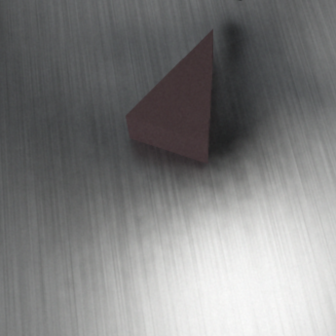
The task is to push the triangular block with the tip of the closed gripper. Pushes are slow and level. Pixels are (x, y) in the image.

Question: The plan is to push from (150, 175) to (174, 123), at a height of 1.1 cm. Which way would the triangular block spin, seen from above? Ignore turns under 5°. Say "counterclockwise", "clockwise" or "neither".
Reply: neither
